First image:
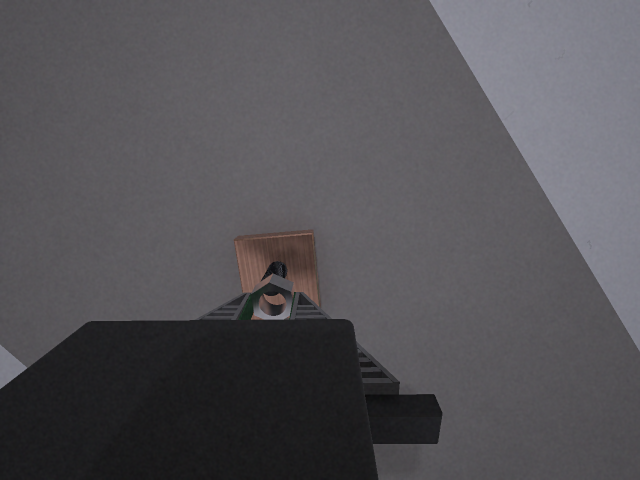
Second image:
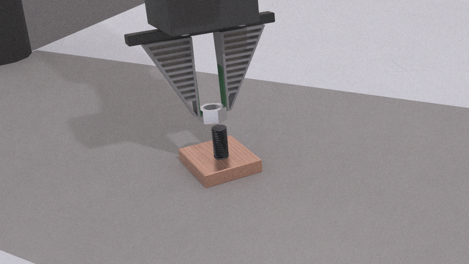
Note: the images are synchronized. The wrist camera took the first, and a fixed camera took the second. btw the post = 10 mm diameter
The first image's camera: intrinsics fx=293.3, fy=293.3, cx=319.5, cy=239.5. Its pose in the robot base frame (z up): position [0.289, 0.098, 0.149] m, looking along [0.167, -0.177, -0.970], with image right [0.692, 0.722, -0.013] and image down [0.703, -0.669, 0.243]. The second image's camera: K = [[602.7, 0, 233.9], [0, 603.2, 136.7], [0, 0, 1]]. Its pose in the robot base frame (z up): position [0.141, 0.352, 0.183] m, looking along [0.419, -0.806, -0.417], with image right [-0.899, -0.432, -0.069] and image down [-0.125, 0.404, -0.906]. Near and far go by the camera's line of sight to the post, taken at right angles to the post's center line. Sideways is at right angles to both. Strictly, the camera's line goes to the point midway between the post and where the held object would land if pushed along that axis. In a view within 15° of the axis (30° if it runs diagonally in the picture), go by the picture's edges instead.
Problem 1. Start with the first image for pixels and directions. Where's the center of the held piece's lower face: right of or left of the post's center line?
Right

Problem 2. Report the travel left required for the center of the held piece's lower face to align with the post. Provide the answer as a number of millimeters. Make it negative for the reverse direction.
+3

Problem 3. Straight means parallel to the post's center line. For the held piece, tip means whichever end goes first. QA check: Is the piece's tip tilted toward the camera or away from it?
The tip is tilted 4.0° toward the camera.

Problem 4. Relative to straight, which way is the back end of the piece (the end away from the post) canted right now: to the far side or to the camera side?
Far side

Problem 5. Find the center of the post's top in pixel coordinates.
(270, 286)

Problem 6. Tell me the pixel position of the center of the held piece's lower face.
(276, 293)

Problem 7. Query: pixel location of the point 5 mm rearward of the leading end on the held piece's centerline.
(274, 299)

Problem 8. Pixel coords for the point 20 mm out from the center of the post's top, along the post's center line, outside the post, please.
(261, 307)

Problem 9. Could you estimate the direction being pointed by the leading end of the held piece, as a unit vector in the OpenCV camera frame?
[0.03, -0.31, 0.95]

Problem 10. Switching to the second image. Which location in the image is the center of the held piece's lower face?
(212, 120)

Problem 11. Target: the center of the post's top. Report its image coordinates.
(218, 127)

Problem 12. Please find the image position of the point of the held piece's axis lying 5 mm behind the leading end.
(212, 112)

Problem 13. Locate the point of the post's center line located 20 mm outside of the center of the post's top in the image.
(216, 97)

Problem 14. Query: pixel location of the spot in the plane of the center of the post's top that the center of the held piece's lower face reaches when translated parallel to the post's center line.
(213, 128)

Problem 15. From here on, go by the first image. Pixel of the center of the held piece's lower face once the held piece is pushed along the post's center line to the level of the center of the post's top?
(278, 288)
